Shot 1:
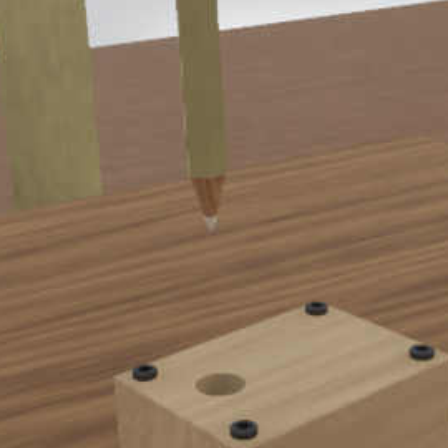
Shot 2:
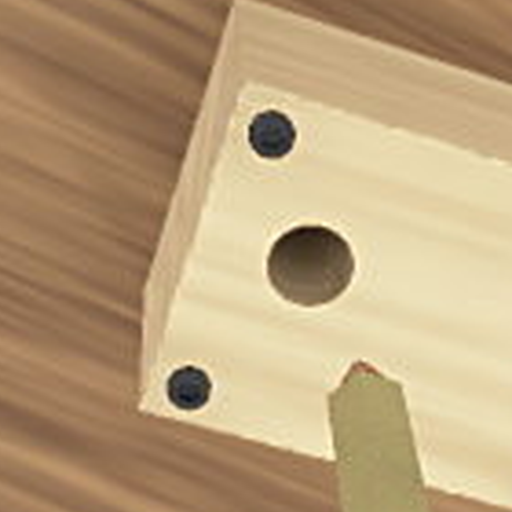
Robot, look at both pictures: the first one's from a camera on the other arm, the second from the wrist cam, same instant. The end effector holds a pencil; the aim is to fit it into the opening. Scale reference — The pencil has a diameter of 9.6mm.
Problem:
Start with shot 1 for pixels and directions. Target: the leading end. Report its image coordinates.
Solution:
(211, 229)
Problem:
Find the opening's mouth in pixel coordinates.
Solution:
(220, 384)
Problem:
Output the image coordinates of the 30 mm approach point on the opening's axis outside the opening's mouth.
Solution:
(213, 264)
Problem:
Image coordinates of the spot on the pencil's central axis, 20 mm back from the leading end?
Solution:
(205, 143)
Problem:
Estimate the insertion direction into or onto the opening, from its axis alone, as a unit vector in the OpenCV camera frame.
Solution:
[0.05, 0.94, 0.35]
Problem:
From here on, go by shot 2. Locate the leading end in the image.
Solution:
(358, 360)
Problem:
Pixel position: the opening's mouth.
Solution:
(310, 265)
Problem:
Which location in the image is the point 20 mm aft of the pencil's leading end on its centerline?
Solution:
(372, 436)
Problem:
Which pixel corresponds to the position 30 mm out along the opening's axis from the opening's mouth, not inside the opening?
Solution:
(324, 358)
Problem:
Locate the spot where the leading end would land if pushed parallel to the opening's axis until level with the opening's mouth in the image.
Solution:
(336, 246)
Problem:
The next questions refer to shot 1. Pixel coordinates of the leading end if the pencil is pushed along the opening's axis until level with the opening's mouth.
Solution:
(219, 375)
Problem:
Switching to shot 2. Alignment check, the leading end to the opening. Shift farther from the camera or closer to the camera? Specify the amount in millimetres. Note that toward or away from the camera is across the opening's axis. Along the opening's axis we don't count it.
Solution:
2 mm farther
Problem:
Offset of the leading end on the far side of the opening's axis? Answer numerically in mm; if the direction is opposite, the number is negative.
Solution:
-2
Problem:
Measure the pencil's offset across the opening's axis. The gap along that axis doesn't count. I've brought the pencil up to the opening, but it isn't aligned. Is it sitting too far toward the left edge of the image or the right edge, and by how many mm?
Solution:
The right edge, 4 mm
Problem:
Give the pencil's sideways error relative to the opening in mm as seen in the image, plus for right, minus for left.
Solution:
+4 mm
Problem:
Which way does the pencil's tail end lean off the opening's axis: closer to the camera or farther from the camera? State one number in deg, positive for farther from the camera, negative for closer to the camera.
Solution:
-1
